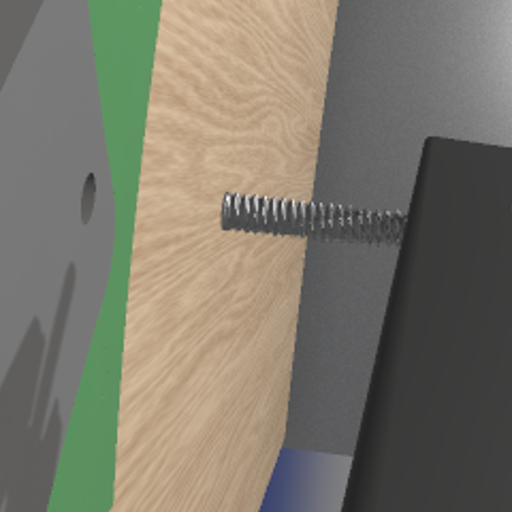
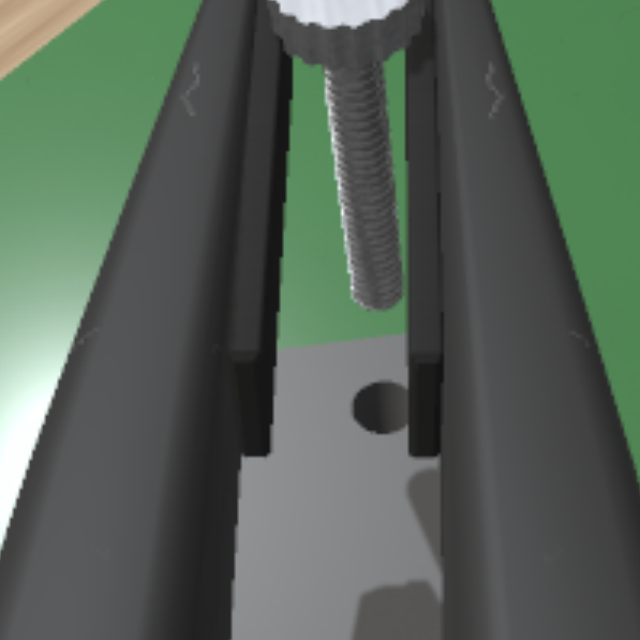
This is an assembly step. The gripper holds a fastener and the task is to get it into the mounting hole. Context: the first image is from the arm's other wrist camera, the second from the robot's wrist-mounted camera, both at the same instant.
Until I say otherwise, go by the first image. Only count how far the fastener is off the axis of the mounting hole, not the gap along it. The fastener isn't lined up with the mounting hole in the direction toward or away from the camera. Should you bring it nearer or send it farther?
Nearer
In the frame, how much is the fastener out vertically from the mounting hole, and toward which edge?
0.8 mm, toward the top edge
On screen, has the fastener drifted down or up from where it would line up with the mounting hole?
Up
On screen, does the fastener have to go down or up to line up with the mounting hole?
Down
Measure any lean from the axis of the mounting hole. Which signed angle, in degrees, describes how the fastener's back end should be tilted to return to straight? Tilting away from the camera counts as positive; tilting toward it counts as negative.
+1.8°
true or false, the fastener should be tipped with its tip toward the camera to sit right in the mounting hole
true
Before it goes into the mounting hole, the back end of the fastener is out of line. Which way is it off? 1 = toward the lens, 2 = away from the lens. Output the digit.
1
